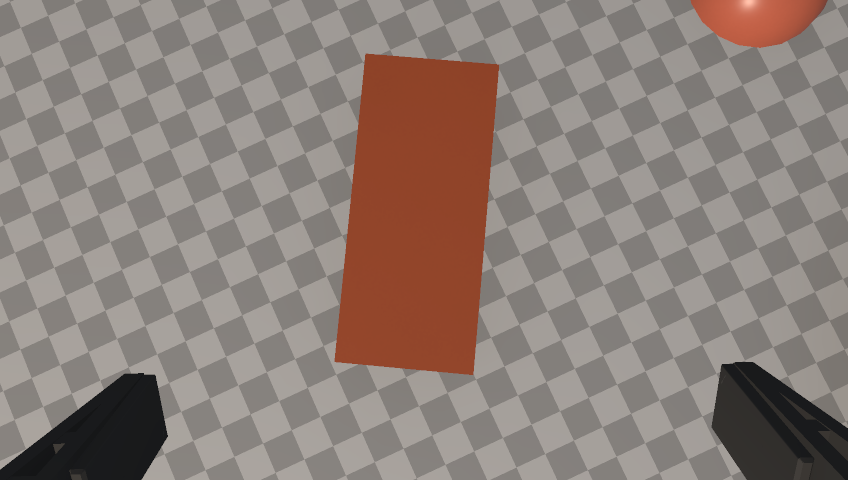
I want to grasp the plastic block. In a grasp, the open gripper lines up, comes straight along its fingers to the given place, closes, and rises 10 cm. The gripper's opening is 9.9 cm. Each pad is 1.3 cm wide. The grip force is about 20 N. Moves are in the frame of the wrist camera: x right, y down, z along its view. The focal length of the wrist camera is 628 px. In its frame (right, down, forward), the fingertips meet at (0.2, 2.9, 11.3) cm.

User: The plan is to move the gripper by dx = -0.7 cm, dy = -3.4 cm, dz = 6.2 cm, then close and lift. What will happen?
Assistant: The fingers miss it, and close on air.

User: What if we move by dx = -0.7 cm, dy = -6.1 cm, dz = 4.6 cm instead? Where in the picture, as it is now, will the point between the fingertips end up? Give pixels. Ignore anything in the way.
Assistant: (404, 114)

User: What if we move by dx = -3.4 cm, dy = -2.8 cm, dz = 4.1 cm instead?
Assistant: (293, 244)
